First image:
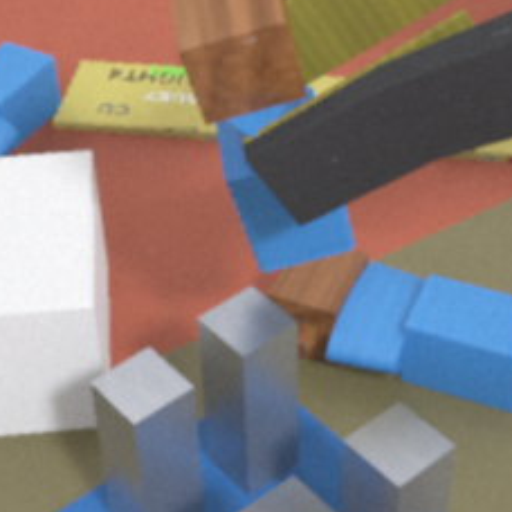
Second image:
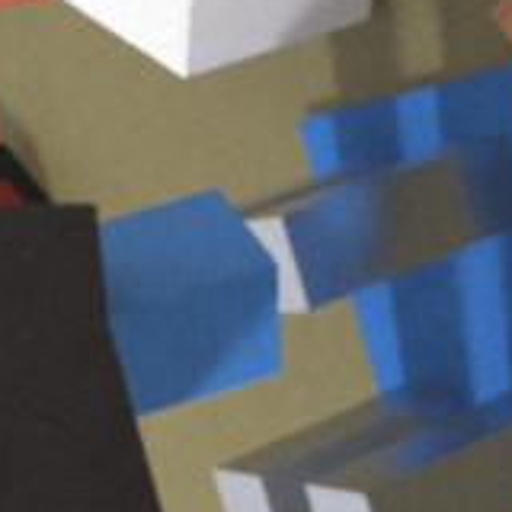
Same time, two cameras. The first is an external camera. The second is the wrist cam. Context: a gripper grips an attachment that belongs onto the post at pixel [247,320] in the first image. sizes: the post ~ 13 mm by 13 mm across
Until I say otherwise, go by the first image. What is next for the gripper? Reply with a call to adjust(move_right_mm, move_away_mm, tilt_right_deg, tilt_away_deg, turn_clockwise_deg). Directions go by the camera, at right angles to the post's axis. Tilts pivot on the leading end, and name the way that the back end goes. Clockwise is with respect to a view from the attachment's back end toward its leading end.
adjust(-10.0, -10.8, 12, 8, -34)
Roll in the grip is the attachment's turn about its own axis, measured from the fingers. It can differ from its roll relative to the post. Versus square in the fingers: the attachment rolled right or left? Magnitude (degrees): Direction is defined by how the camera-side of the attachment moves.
left, 1°
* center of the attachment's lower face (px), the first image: (300, 226)
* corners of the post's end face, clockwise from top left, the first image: (197, 318), (251, 285), (297, 322), (243, 356)
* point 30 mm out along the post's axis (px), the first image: (242, 192)
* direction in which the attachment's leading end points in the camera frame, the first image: [0.27, 0.63, 0.73]
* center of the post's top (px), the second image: (266, 266)
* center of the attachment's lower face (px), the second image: (247, 279)
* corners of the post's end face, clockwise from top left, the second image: (225, 224), (280, 216), (309, 311), (252, 312)
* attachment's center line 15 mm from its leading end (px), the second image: (131, 314)
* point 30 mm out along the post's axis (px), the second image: (78, 339)
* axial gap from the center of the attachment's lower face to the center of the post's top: 13 mm
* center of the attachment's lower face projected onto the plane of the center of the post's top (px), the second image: (330, 247)
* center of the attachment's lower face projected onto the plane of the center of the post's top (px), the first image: (300, 278)
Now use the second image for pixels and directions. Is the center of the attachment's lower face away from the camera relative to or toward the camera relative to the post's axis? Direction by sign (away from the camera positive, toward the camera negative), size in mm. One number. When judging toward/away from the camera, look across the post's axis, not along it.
-15
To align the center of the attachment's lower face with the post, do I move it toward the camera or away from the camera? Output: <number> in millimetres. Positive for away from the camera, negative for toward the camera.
15
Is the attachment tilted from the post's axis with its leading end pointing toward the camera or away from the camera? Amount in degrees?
toward, 14°
